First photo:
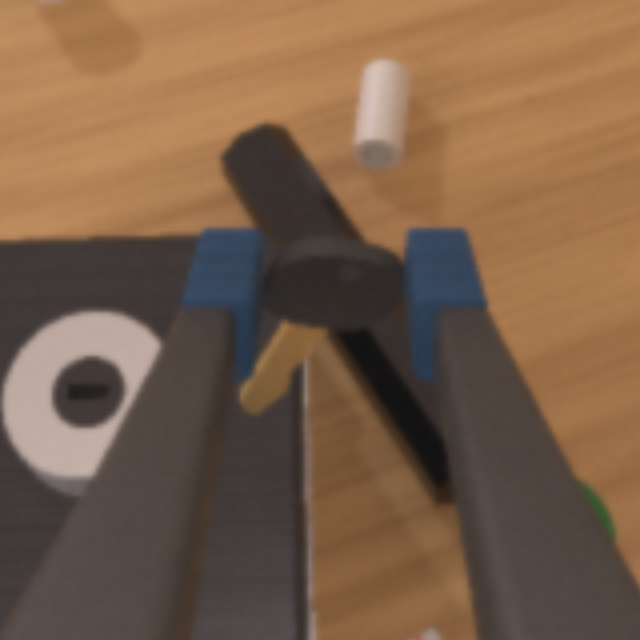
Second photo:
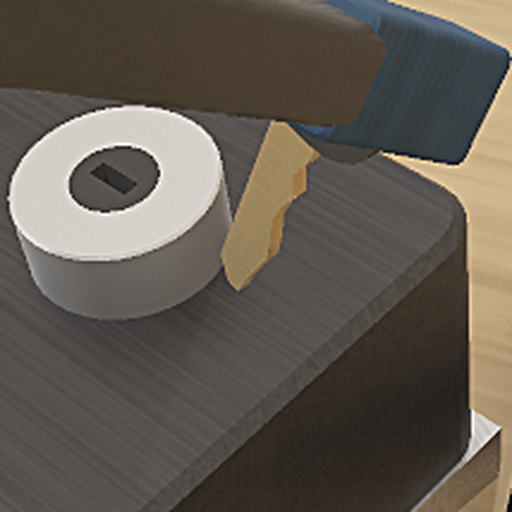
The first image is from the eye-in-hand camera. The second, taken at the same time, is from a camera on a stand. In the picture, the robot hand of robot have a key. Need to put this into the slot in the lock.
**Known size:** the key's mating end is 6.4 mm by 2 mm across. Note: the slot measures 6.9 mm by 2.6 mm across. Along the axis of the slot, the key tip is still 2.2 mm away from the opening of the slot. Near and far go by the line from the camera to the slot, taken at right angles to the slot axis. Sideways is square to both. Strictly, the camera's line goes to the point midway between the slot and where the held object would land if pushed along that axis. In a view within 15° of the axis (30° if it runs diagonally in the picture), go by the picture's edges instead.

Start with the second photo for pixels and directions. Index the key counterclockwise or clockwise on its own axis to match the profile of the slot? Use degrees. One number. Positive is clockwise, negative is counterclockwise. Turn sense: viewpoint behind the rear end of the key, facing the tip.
-2
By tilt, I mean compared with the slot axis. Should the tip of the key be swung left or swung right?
It should be swung right.
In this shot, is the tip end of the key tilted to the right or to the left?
It's tilted to the left.
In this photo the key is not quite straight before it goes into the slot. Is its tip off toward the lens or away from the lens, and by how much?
Away from the lens, 12°
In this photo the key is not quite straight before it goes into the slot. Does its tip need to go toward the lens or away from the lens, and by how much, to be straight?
Toward the lens, 12°
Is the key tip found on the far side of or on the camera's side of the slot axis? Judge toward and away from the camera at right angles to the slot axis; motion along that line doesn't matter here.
camera's side
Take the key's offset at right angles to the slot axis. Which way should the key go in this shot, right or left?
It should go left.
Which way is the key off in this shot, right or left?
It's off to the right.
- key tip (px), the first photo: (253, 407)
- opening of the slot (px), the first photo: (88, 391)
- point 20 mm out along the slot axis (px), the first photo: (67, 350)
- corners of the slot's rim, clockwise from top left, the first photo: (68, 385), (109, 383), (108, 398), (67, 400)
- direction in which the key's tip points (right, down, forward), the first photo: [-0.34, 0.64, 0.69]
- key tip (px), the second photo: (238, 281)
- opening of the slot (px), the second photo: (113, 178)
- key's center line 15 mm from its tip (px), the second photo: (269, 207)
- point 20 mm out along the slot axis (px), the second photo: (82, 60)
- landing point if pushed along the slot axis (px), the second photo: (241, 293)
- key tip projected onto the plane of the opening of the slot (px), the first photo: (254, 411)
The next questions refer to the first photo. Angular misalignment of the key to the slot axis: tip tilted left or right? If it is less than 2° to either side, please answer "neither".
left
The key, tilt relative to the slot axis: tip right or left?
left
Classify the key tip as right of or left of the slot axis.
right
